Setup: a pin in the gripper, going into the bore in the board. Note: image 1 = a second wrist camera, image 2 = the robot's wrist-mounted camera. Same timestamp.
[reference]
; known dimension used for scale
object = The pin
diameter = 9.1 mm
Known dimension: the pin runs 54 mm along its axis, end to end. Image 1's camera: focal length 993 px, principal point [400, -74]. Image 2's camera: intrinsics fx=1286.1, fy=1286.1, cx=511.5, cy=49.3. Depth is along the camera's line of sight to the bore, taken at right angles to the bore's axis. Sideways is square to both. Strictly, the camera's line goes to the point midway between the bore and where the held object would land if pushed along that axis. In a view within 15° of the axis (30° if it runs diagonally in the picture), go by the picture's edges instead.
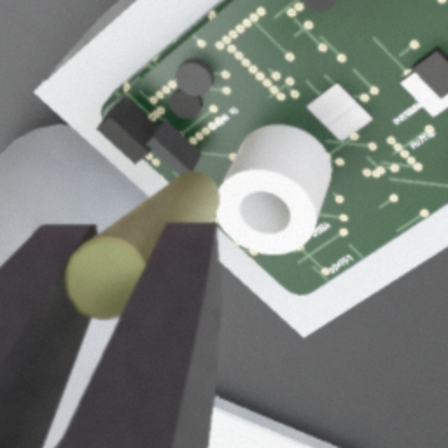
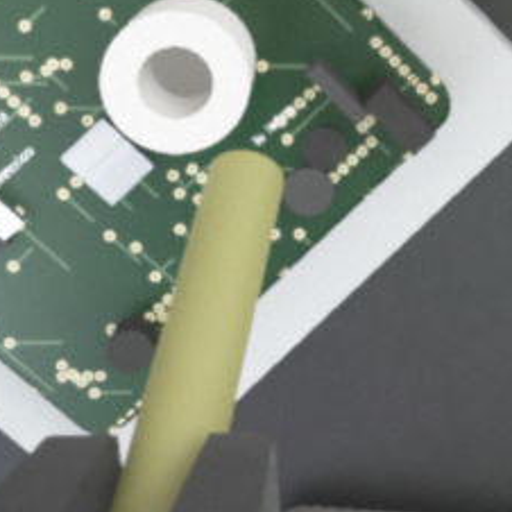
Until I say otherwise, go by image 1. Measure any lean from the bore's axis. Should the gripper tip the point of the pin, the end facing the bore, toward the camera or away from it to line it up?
Toward the camera
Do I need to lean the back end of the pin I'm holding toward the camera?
No.
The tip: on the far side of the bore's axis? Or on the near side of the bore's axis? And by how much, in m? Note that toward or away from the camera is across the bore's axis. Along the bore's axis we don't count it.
0.0051 m to the near side
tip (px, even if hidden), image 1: [193, 199]
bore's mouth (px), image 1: [265, 212]
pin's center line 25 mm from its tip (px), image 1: [160, 228]
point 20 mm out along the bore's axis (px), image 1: [231, 294]
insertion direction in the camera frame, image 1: [0.14, -0.39, 0.91]
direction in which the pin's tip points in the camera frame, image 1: [-0.02, 0.11, 0.99]
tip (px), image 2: [246, 174]
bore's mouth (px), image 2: [175, 82]
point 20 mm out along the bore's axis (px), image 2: [154, 121]
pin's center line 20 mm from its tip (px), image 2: [213, 306]
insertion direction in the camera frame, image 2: [-0.14, -0.19, 0.97]
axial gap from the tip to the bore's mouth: 0.0096 m
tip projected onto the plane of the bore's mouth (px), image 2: [251, 153]
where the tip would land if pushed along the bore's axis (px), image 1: [211, 164]
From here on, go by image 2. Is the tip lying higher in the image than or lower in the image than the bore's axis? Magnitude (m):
0.0095 m lower
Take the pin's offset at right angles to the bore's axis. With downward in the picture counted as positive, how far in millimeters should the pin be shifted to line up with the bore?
-9.5 mm
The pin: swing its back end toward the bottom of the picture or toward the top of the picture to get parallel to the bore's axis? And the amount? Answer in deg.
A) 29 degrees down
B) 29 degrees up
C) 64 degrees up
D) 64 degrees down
B
